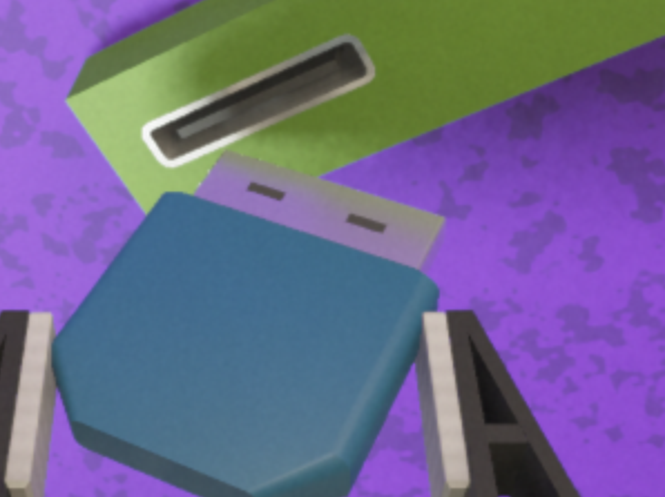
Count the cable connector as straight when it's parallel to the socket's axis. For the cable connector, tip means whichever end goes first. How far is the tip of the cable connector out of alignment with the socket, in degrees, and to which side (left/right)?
18 degrees, right
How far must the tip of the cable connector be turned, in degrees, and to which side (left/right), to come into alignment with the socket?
18 degrees, left
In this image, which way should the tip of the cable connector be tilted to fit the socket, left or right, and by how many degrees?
Left, 18 degrees
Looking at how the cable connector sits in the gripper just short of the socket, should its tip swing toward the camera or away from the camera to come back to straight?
Its tip should swing 15° away from the camera.
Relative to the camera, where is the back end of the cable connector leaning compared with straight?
Away from the camera
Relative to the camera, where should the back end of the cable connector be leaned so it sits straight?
Toward the camera
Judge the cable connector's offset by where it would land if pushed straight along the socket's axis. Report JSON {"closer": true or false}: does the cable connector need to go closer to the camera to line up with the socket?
{"closer": true}
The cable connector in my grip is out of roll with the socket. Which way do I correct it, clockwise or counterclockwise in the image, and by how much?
Counterclockwise, by 31°.
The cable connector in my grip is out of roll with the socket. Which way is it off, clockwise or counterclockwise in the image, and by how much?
Clockwise, by 31°.
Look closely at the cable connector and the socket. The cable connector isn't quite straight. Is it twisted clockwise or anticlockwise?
clockwise
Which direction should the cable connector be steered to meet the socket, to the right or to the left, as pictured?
It should be steered to the left.
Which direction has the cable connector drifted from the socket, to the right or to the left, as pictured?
It has drifted to the right.
